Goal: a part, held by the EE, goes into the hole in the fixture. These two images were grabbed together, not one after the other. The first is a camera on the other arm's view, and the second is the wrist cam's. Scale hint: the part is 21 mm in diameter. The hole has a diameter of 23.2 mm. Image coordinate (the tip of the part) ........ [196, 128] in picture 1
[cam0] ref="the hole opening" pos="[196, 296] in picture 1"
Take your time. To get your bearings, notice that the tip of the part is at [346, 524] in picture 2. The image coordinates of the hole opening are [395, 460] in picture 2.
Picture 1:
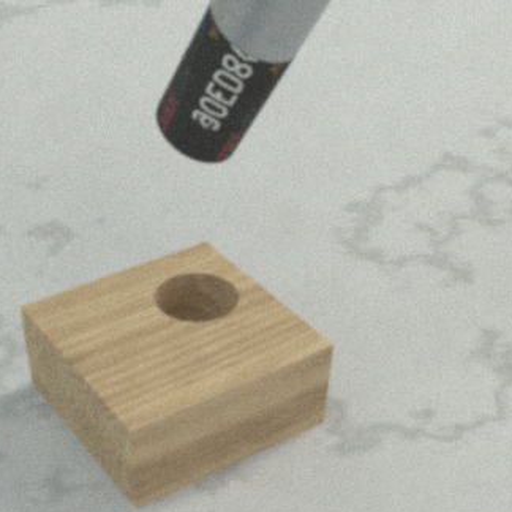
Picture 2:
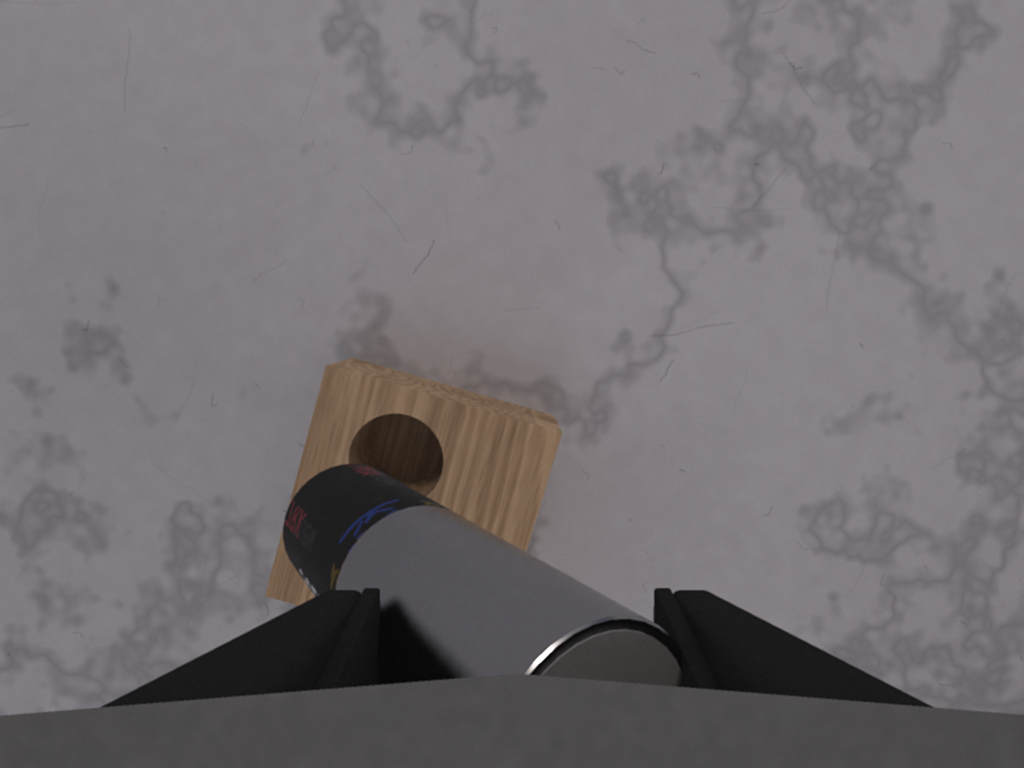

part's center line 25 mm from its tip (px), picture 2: [397, 570]
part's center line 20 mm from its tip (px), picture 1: [232, 65]

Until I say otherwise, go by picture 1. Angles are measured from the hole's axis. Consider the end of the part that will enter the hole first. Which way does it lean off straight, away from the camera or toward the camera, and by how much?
Away from the camera, 20°

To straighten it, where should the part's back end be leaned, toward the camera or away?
It should be leaned away from the camera.
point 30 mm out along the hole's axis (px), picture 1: [196, 196]

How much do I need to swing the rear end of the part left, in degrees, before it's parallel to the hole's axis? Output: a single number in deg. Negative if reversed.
24

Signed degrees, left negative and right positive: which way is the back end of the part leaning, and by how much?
+24°
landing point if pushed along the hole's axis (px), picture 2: [395, 460]
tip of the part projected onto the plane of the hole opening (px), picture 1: [196, 296]
